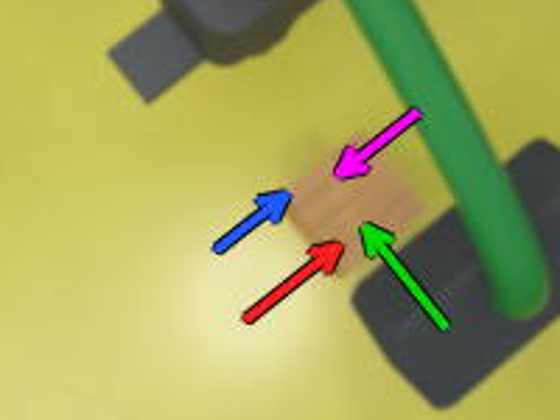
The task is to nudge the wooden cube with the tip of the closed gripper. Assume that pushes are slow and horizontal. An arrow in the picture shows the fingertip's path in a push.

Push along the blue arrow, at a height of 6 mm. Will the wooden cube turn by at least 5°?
Yes
